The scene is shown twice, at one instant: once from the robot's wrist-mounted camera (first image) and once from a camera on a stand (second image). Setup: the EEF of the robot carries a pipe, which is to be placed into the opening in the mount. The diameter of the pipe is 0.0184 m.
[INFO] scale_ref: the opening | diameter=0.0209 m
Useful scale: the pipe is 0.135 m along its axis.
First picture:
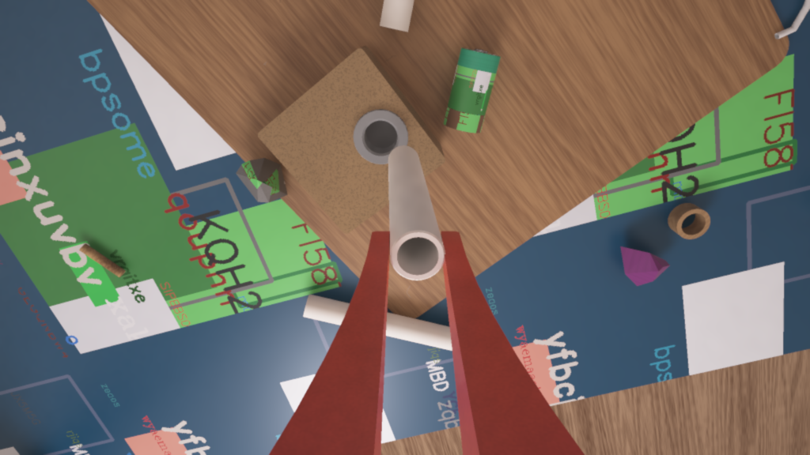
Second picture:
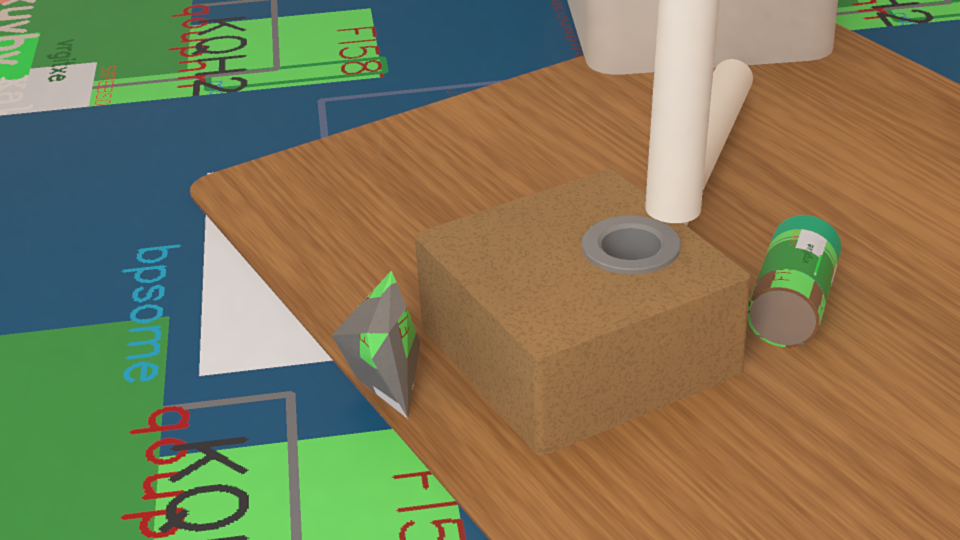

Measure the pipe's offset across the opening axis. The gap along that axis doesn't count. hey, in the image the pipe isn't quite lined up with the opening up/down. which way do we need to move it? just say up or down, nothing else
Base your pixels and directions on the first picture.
up
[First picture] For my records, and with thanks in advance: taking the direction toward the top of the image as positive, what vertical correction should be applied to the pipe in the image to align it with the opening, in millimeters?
+9.6 mm
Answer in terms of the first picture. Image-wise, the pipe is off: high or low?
Low
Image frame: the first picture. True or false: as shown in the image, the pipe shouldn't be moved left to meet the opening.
False
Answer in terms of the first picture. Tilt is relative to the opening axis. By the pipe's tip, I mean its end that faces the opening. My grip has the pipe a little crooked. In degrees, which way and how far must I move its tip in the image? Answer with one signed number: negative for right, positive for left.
-2.1°
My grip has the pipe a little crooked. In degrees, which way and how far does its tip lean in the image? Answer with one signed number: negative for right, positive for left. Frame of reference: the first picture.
2.1°
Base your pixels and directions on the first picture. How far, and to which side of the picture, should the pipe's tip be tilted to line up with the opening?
2.1° to the right
